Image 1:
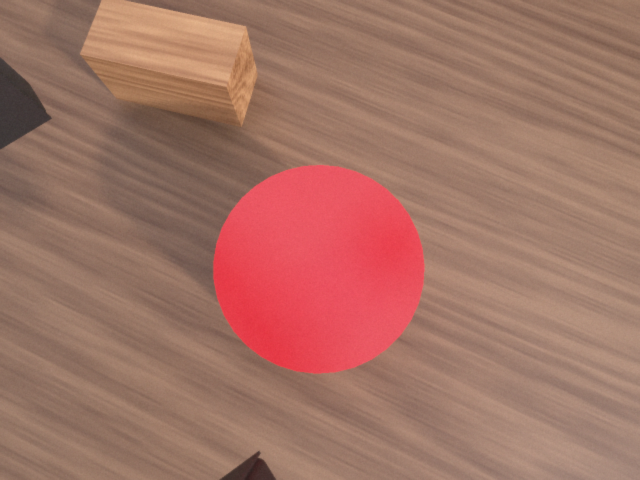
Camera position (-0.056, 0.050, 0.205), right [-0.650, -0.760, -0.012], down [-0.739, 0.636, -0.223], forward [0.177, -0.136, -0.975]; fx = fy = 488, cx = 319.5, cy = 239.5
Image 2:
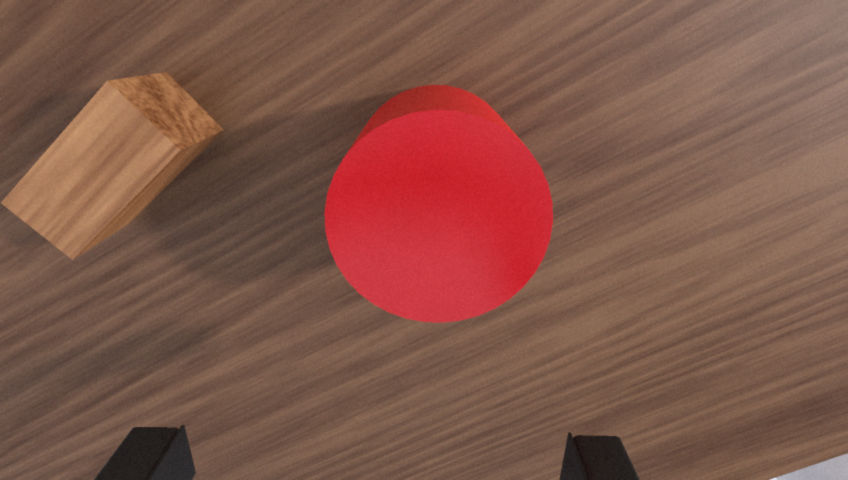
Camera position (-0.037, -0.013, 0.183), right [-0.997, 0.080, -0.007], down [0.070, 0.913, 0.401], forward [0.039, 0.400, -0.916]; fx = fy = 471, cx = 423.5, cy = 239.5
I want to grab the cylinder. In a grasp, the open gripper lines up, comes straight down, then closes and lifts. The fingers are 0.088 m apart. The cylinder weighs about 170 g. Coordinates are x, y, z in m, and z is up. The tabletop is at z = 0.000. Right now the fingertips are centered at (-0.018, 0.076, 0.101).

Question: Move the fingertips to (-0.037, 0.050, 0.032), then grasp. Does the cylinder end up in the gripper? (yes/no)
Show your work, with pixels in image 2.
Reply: Open fingertips: (317, 230) and (570, 235)
Their height above the table: 0.032 m
Way in: clear.
The fingers overlap it by 0.031 m from their tips.
Width at the pads: 0.060 m
Once gripped, the pads press on it about 15° from head-on.
Weight: about 170 g
Center of mass: (436, 191), 0.015 m horizontally from the middle of where it's gripped
The pads can hold that.
Answer: yes

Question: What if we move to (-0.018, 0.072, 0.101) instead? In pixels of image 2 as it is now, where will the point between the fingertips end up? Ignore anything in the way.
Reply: (375, 439)

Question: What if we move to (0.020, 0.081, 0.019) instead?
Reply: (306, 300)

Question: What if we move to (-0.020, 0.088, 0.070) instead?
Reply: (399, 397)

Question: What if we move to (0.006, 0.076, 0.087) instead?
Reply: (295, 414)
